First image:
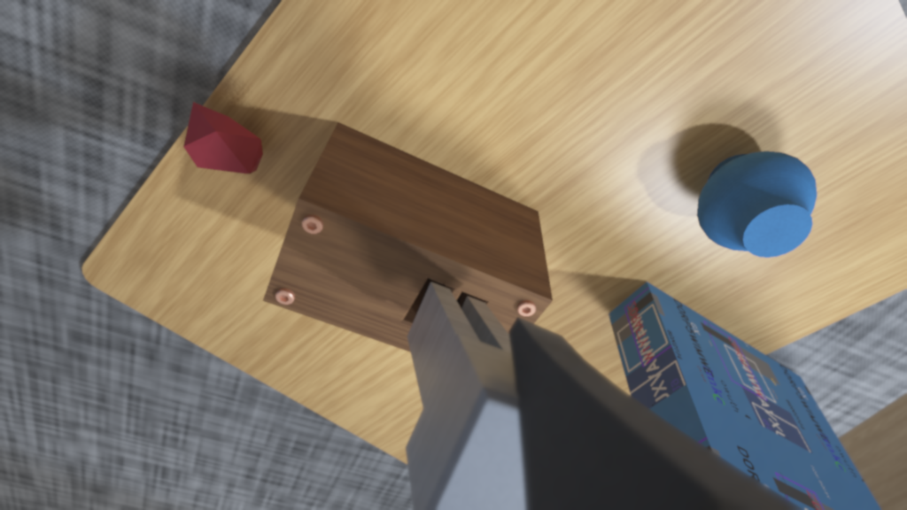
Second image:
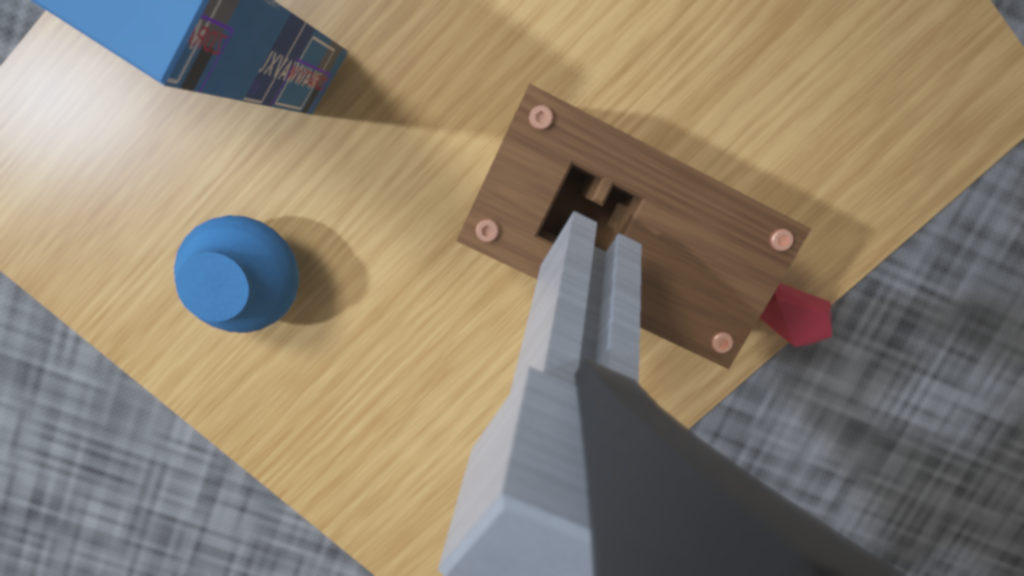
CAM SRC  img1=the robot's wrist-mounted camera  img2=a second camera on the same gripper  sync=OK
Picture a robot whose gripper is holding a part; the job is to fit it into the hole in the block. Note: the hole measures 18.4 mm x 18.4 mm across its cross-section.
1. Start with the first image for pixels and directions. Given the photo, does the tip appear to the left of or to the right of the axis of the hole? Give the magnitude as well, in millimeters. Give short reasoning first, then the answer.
Tip at (446, 318), hole at (443, 311)
Gap along the axis ≈ 9.7 mm
Pushed straight in, it lands at (447, 294)
Its miss has a component of 2.9 px right
Scale that way ≈ 3.45 px/mm
Offset = 2.9 / 3.45 = 0.8 mm
Final answer: 0.8 mm right
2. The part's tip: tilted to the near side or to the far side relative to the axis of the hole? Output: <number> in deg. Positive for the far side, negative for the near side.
26
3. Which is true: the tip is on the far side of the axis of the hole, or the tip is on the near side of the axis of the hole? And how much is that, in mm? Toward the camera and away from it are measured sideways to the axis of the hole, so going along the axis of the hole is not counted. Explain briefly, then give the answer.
Tip at (446, 318), hole at (443, 311)
Gap along the axis ≈ 9.7 mm
Pushed straight in, it lands at (447, 294)
Its miss has a component of 17.4 px to the near side
Scale that way ≈ 2.55 px/mm
Offset = 17.4 / 2.55 = 6.8 mm
Final answer: 6.8 mm to the near side
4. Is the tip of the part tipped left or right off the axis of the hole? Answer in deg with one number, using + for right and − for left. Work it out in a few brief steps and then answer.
Tip at (446, 318)
50 mm back along its center line: (487, 407)
If it were straight, that would be at (433, 496)
The difference has a component of 45.1 px right
At about 5.3 px/mm, that's 45.1 / 5.3 = 8.5 mm
Its rear end leans asin(8.5 / 50) = 10° that way, so its tip points left
Final answer: -10
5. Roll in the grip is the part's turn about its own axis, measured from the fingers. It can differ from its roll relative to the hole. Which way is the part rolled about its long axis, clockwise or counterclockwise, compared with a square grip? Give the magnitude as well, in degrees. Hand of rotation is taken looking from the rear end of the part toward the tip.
0°
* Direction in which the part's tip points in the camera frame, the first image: [-0.17, -0.21, 0.96]
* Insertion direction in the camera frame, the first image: [0.03, -0.61, 0.79]
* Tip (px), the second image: (589, 253)
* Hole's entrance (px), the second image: (590, 217)
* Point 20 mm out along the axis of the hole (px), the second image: (605, 228)
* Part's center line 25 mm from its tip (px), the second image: (579, 327)
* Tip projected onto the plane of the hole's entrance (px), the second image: (583, 246)
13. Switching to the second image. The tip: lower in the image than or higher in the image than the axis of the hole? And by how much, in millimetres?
6.7 mm lower
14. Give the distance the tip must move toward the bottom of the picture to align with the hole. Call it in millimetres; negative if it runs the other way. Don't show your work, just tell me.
-6.7
